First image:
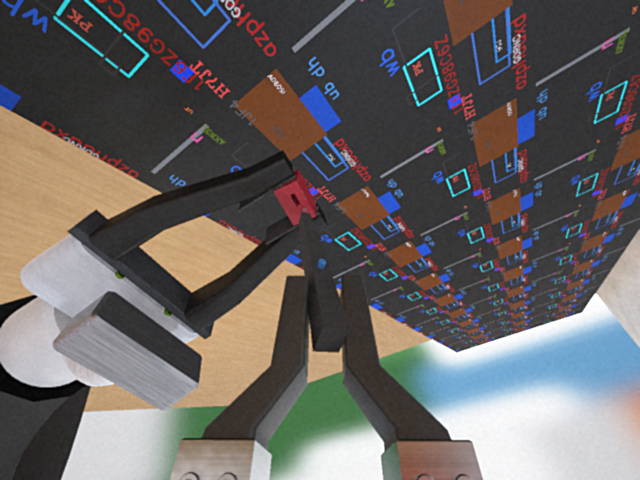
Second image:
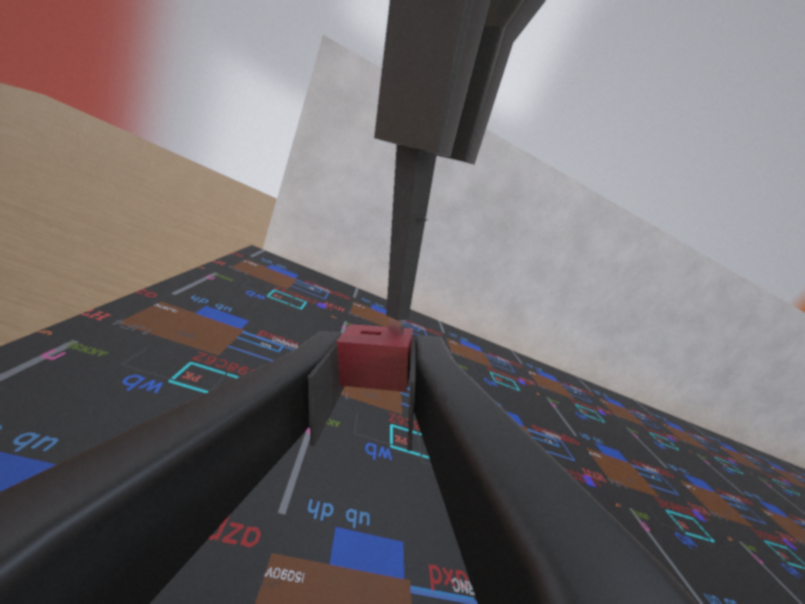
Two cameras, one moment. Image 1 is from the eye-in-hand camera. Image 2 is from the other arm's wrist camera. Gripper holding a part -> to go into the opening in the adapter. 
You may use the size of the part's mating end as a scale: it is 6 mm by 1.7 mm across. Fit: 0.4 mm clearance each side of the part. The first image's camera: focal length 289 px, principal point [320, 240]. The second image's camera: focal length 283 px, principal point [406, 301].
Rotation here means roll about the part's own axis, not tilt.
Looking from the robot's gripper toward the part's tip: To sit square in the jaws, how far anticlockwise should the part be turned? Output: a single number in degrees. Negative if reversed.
18

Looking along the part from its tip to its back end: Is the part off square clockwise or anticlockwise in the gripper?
anticlockwise
